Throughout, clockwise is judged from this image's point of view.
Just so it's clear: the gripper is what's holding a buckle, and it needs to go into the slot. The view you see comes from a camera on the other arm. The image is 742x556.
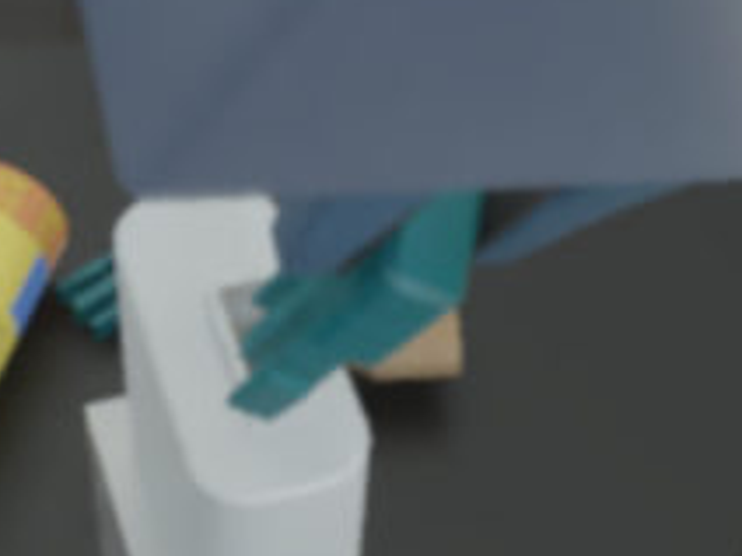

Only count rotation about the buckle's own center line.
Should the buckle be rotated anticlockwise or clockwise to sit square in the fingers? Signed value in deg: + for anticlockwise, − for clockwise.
27
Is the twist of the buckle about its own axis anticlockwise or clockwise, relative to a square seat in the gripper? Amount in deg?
Clockwise, 27°
